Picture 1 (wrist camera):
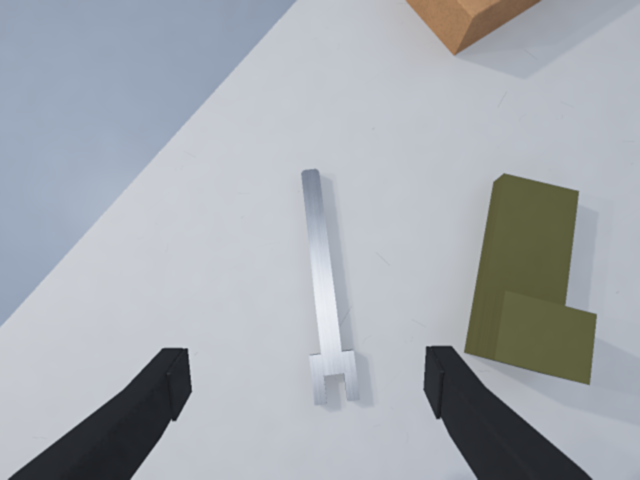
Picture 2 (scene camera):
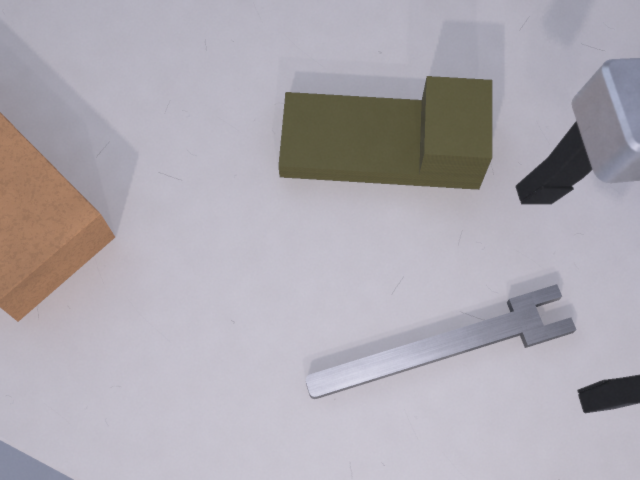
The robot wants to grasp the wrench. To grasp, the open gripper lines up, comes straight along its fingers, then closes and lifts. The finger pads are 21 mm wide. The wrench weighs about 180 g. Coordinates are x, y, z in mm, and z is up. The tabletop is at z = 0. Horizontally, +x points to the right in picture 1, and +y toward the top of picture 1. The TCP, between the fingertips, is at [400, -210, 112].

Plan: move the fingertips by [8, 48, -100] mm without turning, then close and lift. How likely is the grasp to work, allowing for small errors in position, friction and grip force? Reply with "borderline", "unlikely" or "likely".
borderline

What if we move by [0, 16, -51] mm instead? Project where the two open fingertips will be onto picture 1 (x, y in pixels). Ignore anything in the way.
[223, 328] and [397, 327]

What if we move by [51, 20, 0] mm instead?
[312, 320] and [539, 318]

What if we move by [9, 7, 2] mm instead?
[210, 354] and [445, 352]

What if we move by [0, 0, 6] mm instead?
[185, 371] and [428, 369]
